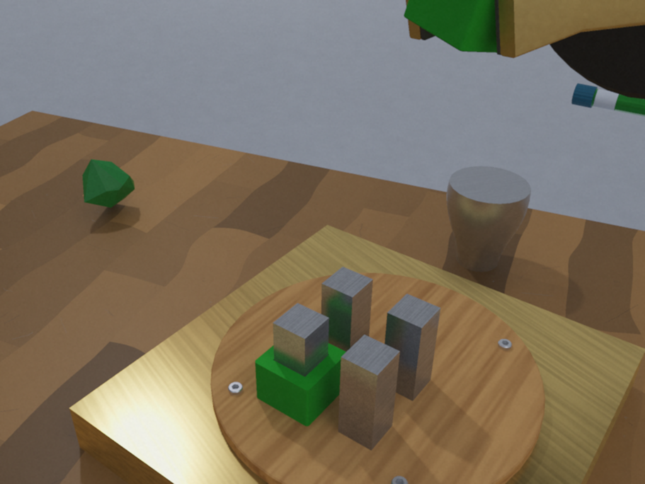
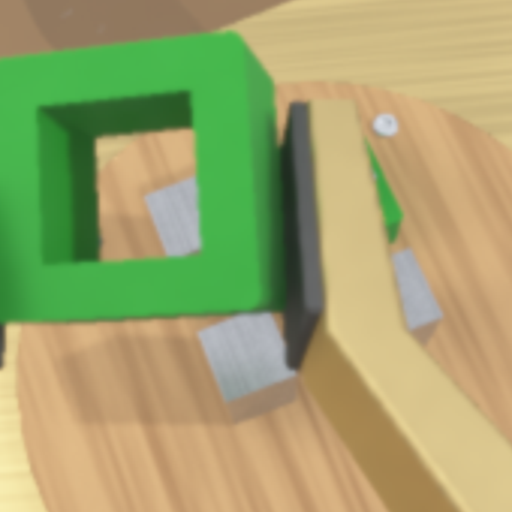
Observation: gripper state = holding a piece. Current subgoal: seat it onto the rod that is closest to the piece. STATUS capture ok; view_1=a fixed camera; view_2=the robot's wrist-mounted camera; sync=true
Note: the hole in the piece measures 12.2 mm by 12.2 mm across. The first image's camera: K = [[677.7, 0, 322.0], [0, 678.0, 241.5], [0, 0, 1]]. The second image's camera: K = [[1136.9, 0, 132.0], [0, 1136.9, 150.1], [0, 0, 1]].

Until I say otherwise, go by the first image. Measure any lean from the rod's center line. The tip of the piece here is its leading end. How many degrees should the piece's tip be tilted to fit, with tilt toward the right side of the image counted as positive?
14°

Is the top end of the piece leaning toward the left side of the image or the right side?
Right side

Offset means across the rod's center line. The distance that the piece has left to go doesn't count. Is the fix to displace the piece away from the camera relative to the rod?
Yes

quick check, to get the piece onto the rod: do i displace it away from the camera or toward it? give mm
away from the camera, 2.0 mm

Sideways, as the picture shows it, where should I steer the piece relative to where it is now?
Further left

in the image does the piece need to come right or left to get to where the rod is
left
